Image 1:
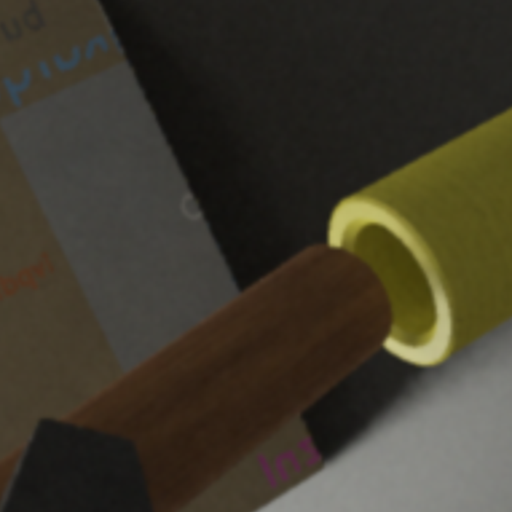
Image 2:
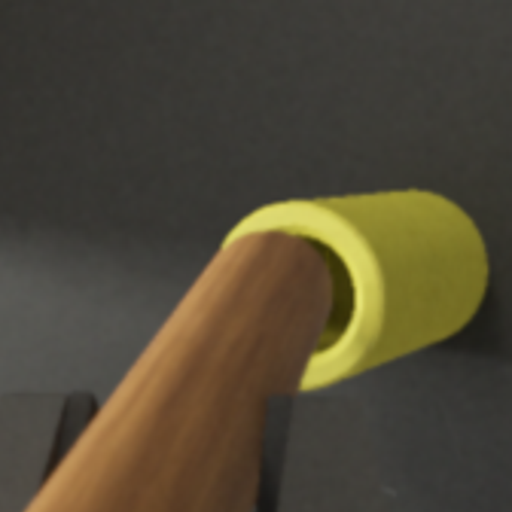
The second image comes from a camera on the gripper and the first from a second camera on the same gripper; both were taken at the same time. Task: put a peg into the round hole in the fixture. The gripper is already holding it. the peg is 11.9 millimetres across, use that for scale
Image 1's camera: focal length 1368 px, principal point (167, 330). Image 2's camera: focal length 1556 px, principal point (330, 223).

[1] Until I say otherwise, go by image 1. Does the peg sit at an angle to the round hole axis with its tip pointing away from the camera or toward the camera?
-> Away
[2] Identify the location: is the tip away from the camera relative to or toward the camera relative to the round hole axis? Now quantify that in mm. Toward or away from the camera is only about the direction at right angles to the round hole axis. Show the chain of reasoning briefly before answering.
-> Image 1: tip at (339, 301), round hole at (387, 283)
Image 2: tip at (269, 291), round hole at (294, 297)
Let g be the gap along the axis, d the offset away from image 1's camera, and s the offset downward in image 1
s ≈ -0.9 mm
In image 1 it looks 4.7 mm out along the axis: 0.87 g + 0.5 d = 4.7
In image 2 it looks 2.1 mm out along the axis: 0.4 g + 0.79 d + 0.47 s = 2.1
Solving: g = 5.0 mm, d = 0.6 mm
Final answer: Away, 0.6 mm
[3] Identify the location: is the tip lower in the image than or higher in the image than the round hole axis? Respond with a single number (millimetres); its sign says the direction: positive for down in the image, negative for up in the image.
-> -0.9
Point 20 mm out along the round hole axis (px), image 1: (221, 380)
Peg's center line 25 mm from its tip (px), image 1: (170, 427)
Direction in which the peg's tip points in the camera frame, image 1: [0.65, -0.44, 0.62]
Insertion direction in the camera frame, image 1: [0.82, -0.46, 0.35]
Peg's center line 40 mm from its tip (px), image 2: (186, 441)
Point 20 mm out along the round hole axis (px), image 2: (203, 319)
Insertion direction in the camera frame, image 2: [0.36, -0.05, 0.93]
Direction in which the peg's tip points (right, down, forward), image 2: [0.11, -0.22, 0.97]
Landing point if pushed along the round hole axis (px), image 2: (290, 286)
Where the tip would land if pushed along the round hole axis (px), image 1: (380, 277)
